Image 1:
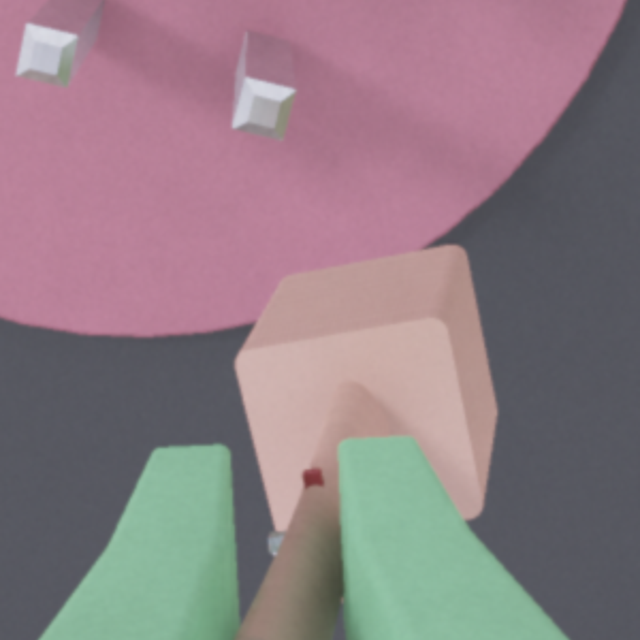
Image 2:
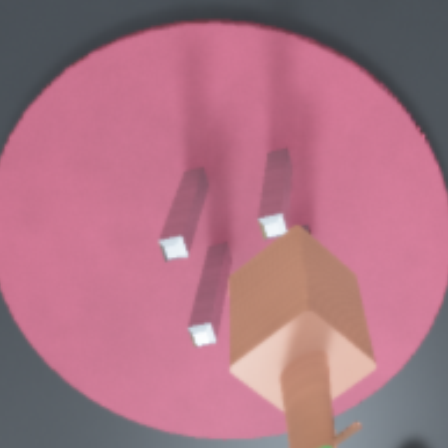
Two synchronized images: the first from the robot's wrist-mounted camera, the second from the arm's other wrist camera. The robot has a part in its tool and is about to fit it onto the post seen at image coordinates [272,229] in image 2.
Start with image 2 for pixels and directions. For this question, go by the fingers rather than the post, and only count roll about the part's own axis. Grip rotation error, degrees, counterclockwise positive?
+11°
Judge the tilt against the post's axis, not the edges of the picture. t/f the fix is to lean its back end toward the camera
true
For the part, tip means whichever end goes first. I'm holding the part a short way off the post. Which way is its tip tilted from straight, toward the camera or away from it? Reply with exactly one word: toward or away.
toward
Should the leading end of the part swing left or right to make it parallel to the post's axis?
Right
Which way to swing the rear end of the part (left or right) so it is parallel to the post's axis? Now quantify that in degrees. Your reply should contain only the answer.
Left, 7°
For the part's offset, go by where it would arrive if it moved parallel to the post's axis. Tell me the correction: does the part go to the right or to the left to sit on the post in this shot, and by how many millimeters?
To the left, 5.4 millimeters
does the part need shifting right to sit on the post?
no
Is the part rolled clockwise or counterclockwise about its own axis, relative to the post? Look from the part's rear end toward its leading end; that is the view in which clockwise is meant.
Counterclockwise
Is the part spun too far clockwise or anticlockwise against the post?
anticlockwise
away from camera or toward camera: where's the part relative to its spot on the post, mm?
toward camera, 17.4 mm
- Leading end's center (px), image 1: (388, 349)
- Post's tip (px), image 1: (264, 111)
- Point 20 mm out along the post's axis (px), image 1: (265, 143)
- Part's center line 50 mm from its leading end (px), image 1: (311, 574)
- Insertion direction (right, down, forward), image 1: [0.04, -0.38, 0.92]
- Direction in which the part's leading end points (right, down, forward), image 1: [0.22, -0.40, 0.89]
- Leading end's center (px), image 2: (293, 277)
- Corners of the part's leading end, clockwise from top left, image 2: (226, 277), (297, 221), (359, 276), (289, 328)
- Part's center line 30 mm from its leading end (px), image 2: (307, 402)
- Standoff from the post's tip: 49.8 mm
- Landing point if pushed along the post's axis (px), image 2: (299, 168)
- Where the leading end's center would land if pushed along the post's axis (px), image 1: (359, 227)
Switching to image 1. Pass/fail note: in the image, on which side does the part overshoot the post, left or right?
Right
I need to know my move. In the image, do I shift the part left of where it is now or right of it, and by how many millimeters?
Left of it, 11.8 mm
